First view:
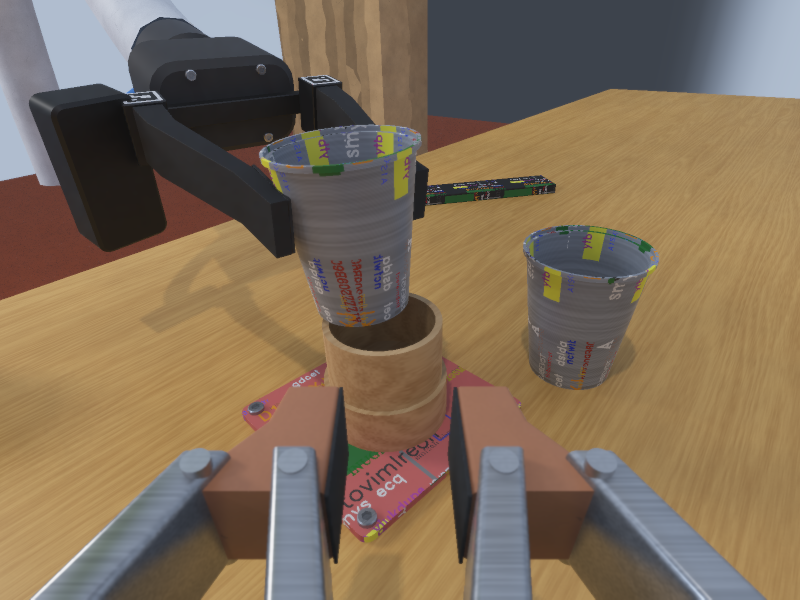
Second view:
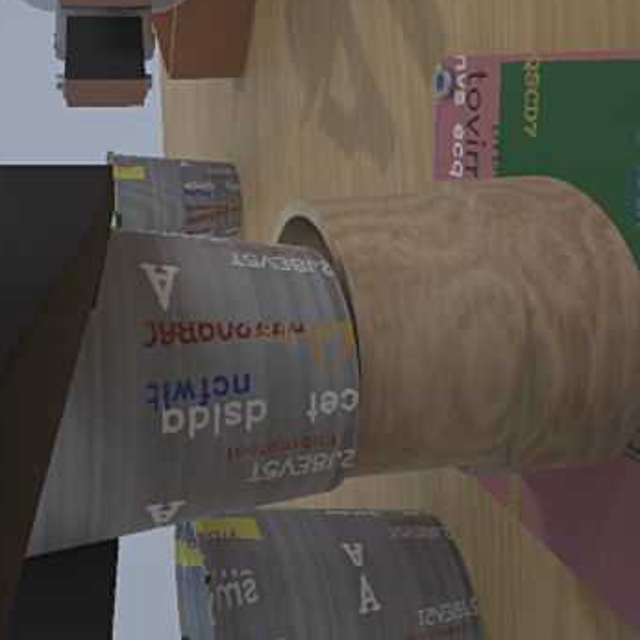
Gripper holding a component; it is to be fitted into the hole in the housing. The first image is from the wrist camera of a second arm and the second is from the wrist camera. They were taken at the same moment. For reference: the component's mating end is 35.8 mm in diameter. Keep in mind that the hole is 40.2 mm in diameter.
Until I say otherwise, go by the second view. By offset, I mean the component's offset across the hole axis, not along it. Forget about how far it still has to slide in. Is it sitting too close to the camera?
Yes

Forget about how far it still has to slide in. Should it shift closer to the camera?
No

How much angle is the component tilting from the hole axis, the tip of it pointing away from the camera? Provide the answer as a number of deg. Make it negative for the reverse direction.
2

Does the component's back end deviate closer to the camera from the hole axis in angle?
yes

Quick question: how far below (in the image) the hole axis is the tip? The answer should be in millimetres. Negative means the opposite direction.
4.7
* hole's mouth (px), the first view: (382, 319)
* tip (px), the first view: (362, 300)
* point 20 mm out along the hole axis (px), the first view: (379, 272)
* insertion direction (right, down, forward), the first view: [0.03, 0.87, 0.50]
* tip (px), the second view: (309, 364)
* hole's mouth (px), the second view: (305, 334)
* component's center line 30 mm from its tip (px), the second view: (113, 374)
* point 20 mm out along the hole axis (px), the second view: (188, 344)
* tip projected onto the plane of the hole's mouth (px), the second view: (331, 363)
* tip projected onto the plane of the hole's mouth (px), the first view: (363, 308)
